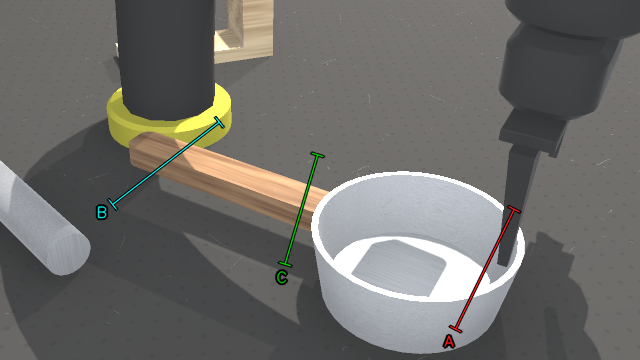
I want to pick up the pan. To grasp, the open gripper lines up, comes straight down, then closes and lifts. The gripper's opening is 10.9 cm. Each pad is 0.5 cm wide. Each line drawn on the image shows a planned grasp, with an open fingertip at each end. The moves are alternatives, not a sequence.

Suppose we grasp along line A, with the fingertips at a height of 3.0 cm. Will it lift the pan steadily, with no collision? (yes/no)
no

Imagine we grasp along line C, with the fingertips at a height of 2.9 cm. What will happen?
It swings in the fingers, since they grip too far from its center of mass.
